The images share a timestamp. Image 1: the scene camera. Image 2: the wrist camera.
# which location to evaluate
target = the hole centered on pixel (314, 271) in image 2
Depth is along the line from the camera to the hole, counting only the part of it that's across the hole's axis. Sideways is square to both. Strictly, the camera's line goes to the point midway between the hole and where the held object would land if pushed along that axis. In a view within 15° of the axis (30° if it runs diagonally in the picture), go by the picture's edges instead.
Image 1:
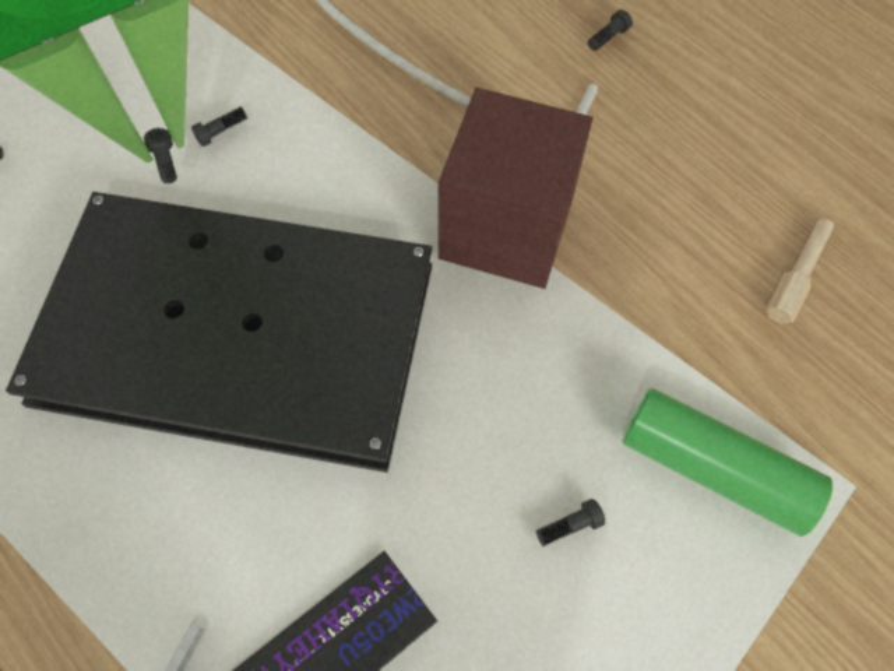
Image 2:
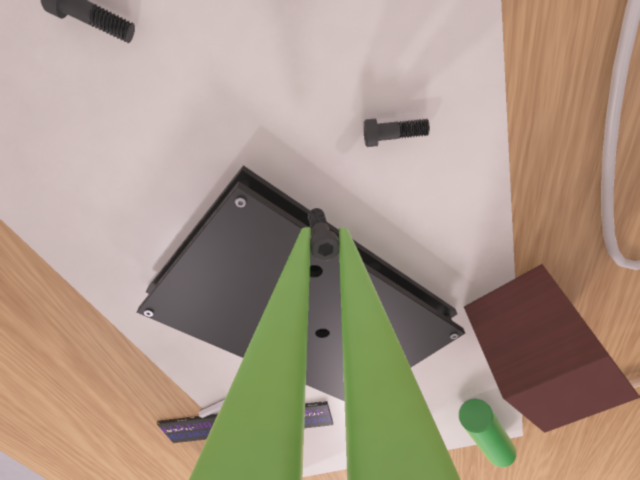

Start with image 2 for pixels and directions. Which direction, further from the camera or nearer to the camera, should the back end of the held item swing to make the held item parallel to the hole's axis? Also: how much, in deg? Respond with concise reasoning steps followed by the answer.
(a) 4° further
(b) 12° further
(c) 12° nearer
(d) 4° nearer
Tip at (316, 215)
20 mm back along its center line: (322, 238)
If it were straight, that would be at (317, 241)
The difference has a component of 2.7 px nearer to the camera
At about 1.85 px/mm, that's 2.7 / 1.85 = 1.5 mm
Its back end leans asin(1.5 / 20) = 4° that way, so its tip points further from the camera
Answer: a

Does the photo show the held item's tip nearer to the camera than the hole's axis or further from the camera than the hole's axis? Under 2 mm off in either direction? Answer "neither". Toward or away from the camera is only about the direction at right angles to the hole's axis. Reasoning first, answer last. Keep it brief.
Image 2: tip at (316, 215), hole at (314, 271)
Image 1: tip at (169, 178), hole at (198, 241)
Let g be the gap along the axis, d the offset away from image 2's camera, and s the offset to the right in image 2
s ≈ 1.8 mm
In image 2 it looks -26.2 mm out along the axis: 0.68 g + 0.74 d = -26.2
In image 1 it looks 33.1 mm out along the axis: 0.57 g - 0.82 d + 0.04 s = 33.1
Solving: g = 3.0 mm, d = -38.2 mm
Answer: nearer
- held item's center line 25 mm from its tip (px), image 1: (158, 141)
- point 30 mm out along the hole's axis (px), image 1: (181, 205)
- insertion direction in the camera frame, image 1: [-0.01, 0.44, 0.90]
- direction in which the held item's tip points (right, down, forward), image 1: [-0.07, 0.55, 0.83]
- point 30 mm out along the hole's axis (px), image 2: (315, 314)
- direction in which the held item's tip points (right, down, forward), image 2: [-0.16, -0.55, 0.82]
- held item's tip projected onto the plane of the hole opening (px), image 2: (315, 211)
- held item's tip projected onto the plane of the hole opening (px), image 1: (170, 181)

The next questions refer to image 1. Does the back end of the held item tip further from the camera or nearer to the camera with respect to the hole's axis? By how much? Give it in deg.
further, 5°

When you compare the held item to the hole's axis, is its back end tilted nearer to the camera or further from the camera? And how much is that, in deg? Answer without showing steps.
further, 5°
